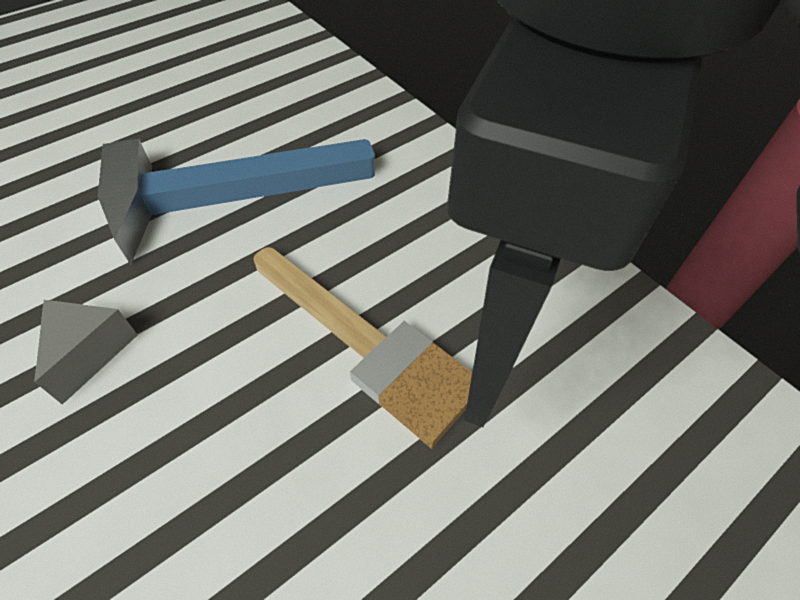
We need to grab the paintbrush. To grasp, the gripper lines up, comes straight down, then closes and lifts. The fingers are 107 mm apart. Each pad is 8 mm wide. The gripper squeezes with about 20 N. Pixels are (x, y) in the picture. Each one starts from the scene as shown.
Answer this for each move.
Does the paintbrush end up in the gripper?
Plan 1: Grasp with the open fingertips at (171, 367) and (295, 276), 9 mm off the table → No
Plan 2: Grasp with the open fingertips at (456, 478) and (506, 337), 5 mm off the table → No
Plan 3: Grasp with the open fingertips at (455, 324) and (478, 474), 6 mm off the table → No
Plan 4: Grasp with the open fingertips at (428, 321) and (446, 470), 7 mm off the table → No
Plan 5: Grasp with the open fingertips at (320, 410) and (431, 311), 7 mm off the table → Yes
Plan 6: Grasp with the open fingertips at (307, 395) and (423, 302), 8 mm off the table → Yes
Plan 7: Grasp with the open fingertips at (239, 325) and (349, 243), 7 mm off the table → Yes
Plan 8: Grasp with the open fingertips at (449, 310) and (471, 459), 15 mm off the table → No
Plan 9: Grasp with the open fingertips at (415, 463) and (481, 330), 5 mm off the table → Yes
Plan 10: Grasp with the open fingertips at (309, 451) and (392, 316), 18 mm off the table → No
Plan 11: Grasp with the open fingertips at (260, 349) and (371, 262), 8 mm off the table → Yes
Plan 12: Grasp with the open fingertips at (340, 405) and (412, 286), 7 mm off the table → Yes
